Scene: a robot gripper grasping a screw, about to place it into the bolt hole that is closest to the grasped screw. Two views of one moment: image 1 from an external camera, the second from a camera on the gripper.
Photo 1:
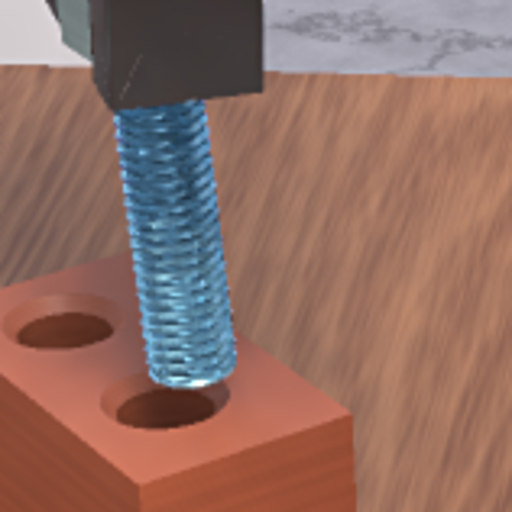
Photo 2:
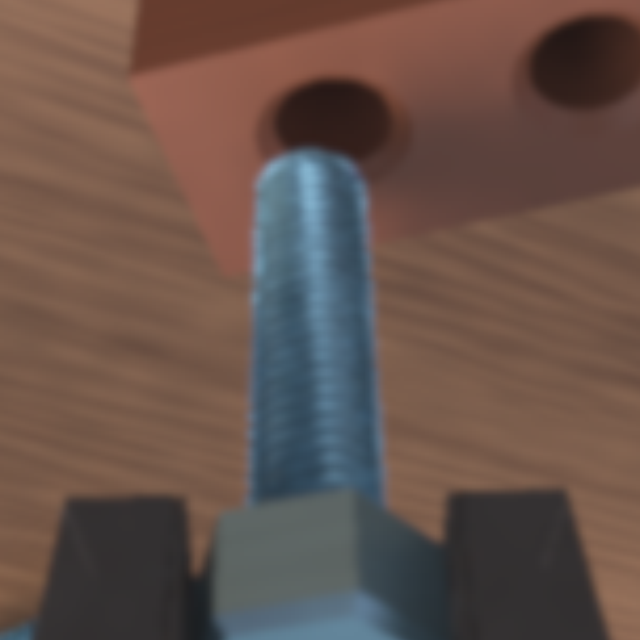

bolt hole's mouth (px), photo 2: [334, 135]

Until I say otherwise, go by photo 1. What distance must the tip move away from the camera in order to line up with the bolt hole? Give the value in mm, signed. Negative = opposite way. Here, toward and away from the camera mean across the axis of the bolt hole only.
1.9

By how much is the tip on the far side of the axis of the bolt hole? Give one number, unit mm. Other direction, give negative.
-1.9
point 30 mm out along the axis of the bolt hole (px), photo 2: [343, 345]

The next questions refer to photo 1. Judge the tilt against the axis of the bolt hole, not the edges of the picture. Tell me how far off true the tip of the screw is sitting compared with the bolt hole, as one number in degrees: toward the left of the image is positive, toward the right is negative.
-3°

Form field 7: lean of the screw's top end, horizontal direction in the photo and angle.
Left, 3°
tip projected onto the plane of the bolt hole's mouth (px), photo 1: [195, 402]
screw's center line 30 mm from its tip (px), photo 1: [166, 165]

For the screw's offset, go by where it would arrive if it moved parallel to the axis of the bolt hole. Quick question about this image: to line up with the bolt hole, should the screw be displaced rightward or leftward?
It should be displaced leftward.

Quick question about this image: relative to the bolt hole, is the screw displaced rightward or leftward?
It's displaced rightward.
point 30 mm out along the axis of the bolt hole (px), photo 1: [149, 194]
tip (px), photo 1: [193, 368]
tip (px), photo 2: [310, 191]
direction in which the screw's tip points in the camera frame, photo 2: [-0.01, -0.61, 0.79]
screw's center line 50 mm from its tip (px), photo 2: [318, 590]
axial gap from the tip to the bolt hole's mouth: 5.2 mm
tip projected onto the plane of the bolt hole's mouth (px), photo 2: [309, 159]
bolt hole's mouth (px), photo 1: [164, 398]
